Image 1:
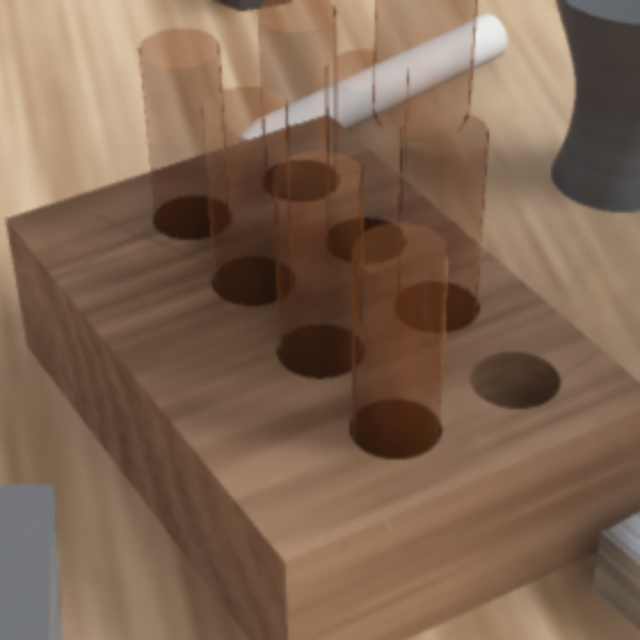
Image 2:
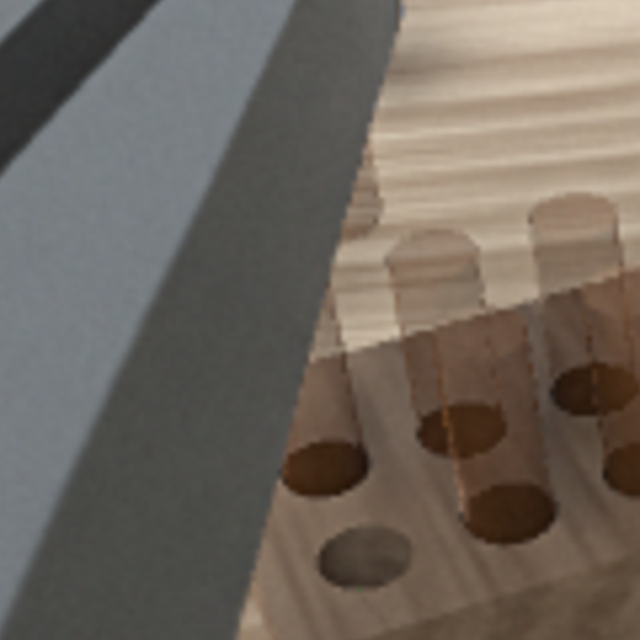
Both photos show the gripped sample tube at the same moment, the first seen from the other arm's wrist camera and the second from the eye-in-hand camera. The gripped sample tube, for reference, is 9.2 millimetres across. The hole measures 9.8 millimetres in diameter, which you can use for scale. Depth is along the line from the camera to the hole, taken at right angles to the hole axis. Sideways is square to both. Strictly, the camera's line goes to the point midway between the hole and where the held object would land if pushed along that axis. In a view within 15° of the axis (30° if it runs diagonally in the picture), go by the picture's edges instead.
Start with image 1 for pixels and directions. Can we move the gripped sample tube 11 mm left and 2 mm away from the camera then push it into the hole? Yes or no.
No. That move goes the wrong way. Move the gripped sample tube 11 mm right and 2 mm away from the camera. Then push it straight in.
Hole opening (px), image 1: [515, 379]
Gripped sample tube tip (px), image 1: [420, 119]
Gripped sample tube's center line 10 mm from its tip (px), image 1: [425, 19]
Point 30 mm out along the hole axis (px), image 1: [538, 135]
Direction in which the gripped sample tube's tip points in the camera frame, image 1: [0.00, 0.71, 0.70]
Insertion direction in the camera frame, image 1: [0.02, 0.71, 0.71]
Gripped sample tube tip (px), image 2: [335, 221]
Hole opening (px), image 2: [365, 557]
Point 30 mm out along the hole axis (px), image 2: [308, 308]
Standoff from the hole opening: 32 mm
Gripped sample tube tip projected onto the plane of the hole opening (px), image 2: [388, 484]
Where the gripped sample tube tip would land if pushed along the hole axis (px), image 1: [411, 383]

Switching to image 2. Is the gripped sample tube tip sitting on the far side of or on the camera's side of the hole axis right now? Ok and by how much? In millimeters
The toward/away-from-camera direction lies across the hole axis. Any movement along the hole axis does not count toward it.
11 mm to the far side

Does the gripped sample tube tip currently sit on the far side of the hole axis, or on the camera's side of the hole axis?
Far side
